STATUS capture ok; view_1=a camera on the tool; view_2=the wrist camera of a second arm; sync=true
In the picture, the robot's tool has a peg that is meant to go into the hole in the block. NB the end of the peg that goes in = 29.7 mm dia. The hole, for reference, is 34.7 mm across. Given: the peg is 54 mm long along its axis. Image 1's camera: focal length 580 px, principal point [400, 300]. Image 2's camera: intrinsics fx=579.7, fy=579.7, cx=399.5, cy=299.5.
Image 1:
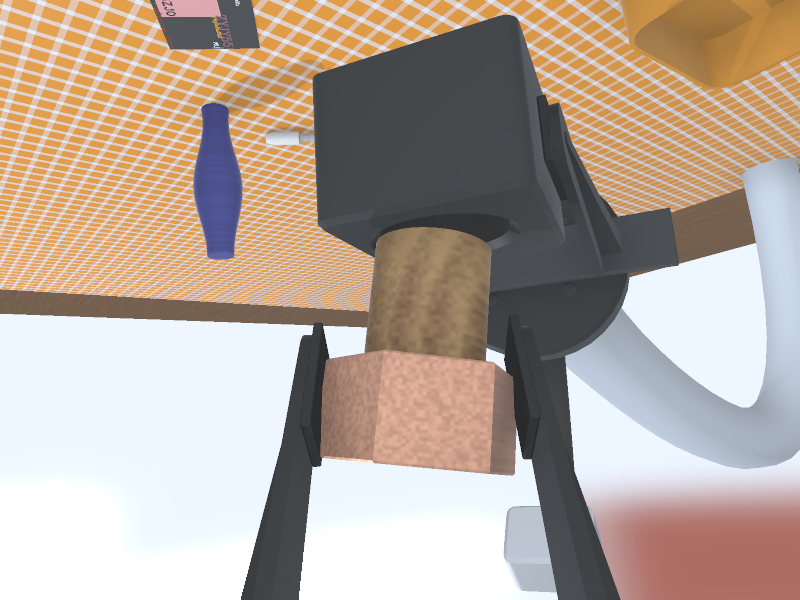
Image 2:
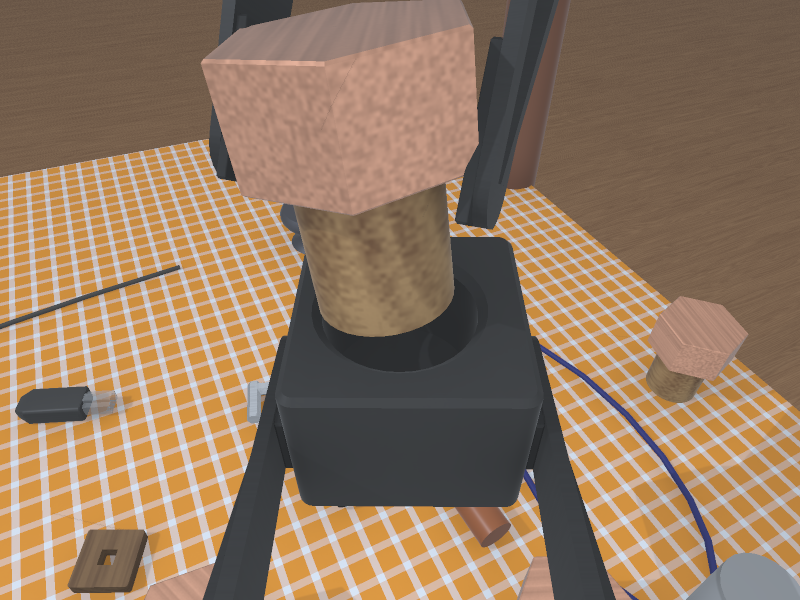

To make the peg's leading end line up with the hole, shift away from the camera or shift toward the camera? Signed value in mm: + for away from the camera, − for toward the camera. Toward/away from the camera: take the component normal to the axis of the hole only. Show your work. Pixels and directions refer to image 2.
Image 2: leading end at [386, 293], hole at [399, 305]
Image 1: leading end at [433, 250], hole at [444, 239]
Let g be the gap along the axis, d the offset away from image 2's camera, and s the offset to the right in image 2
s ≈ -2.9 mm
In image 2 it looks 2.7 mm out along the axis: 0.73 g + 0.69 d + 0.01 s = 2.7
In image 1 it looks 2.5 mm out along the axis: 0.96 g - 0.28 d - 0.1 s = 2.5
Solving: g = 2.6 mm, d = 1.2 mm
Answer: -1.2
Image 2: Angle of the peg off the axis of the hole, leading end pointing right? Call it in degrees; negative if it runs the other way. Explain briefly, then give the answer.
Leading end at [386, 293]
50 mm back along its center line: [345, 51]
If it were straight, that would be at [378, 61]
The difference has a component of 33.4 px left
At about 6.1 px/mm, that's 33.4 / 6.1 = 5.5 mm
Its rear end leans asin(5.5 / 50) = 6° that way, so its leading end points right
Answer: +6
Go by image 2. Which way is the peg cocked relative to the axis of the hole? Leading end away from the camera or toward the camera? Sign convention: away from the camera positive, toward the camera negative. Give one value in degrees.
-8
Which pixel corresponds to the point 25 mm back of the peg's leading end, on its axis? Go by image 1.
[425, 345]
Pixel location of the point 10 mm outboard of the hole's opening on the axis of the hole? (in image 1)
[447, 276]
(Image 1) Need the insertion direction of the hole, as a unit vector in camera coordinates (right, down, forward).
[-0.06, -0.98, 0.20]
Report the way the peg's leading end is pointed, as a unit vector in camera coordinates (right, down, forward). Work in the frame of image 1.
[0.09, -0.96, 0.27]
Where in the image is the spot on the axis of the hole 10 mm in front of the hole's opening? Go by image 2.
[399, 270]
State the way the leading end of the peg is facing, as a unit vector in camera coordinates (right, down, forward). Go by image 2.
[0.12, 0.81, 0.58]
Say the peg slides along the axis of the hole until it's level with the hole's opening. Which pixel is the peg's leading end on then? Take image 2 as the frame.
[386, 302]
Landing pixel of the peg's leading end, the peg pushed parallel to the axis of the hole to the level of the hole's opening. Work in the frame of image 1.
[432, 240]
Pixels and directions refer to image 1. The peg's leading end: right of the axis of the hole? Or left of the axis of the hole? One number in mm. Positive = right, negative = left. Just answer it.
-3.1
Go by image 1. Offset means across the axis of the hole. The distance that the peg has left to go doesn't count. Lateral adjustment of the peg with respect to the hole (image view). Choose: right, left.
Right
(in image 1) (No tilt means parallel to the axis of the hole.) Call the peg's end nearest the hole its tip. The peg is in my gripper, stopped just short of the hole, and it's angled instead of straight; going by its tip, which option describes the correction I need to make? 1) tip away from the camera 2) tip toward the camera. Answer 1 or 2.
2
